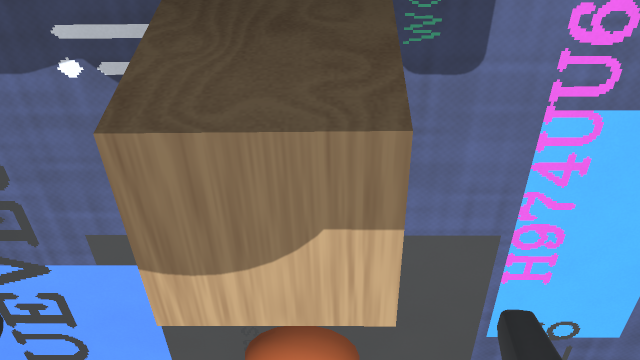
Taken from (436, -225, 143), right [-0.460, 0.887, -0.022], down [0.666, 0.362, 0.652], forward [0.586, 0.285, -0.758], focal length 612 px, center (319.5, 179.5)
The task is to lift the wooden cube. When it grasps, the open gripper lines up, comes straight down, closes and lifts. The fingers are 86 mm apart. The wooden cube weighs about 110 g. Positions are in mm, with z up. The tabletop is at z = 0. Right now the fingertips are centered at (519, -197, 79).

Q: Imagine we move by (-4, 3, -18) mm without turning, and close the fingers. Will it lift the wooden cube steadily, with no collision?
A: No.

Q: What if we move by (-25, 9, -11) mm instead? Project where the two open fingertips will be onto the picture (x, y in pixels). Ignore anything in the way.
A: (109, 197) and (629, 200)
